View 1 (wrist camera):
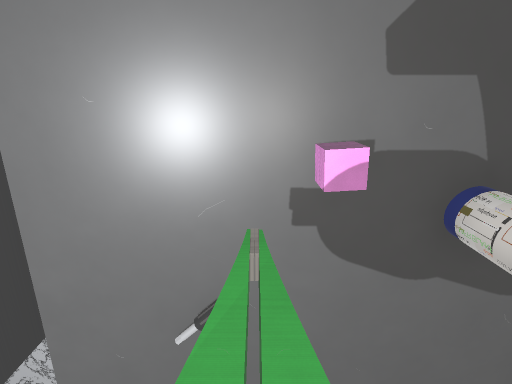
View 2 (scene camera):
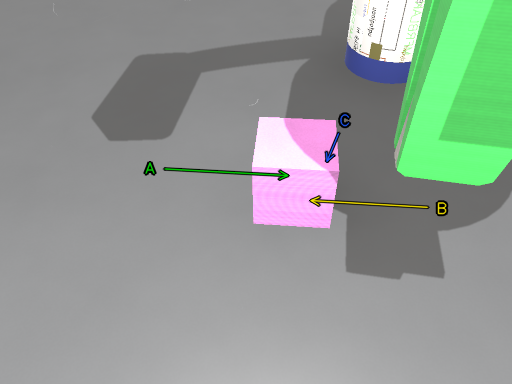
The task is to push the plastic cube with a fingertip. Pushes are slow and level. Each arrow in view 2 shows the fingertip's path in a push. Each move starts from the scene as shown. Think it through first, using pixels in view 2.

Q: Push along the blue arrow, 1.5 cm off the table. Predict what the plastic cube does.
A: Center of mass: [294, 172]
Path: [338, 133] to [327, 161]
Looking along the push, its line passes 1.1 cm left of the center of mass.
Pushing on the left turns it clockwise.
Answer: It slides, and turns clockwise by about 10° (seen from above).

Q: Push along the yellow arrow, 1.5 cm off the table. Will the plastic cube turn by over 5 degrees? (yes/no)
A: Center of mass: [294, 172]
Path: [427, 207] to [311, 200]
Looking along the push, its line passes 1.5 cm left of the center of mass.
Pushing on the left turns it clockwise.
Answer: yes
